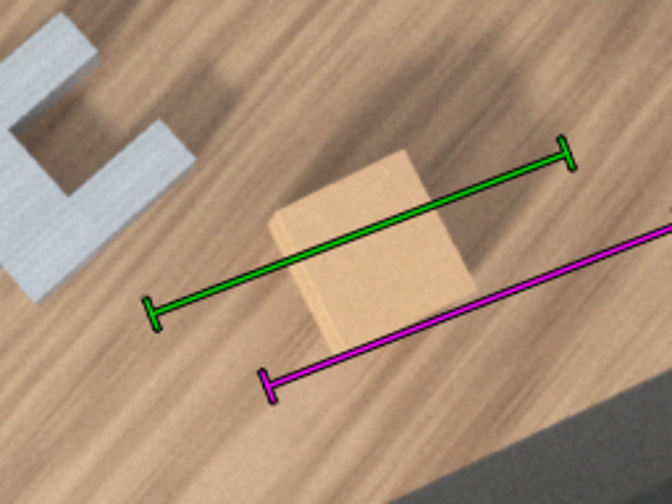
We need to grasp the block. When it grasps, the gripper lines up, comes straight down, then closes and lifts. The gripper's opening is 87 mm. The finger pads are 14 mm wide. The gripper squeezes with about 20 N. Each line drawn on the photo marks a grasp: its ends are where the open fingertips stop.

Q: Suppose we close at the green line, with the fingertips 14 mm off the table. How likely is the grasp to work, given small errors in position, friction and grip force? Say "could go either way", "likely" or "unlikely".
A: likely
